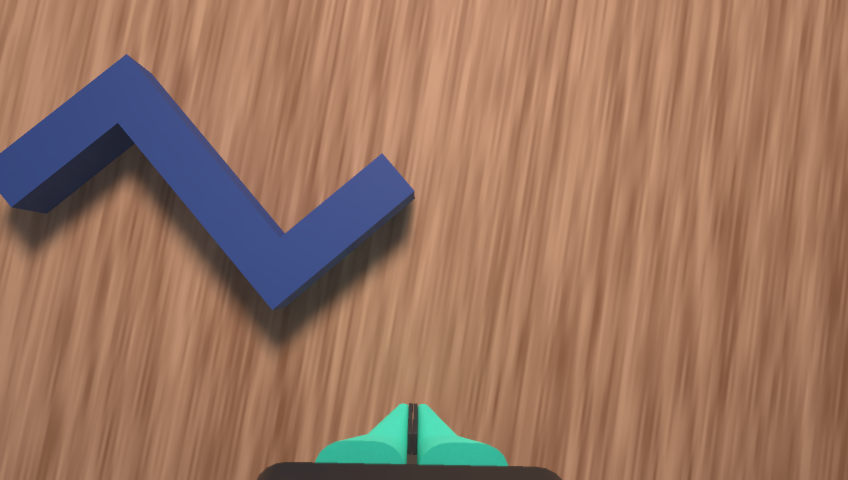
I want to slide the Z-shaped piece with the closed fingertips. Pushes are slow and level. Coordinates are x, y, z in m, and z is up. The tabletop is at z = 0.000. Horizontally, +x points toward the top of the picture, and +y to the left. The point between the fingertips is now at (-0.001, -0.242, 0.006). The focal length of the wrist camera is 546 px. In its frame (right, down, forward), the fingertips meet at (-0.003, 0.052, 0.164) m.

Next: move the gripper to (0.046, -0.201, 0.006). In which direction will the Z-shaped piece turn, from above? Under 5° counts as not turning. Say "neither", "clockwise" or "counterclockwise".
neither

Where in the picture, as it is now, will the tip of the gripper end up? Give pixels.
(278, 256)

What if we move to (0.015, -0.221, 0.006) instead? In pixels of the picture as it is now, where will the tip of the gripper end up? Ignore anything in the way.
(345, 359)
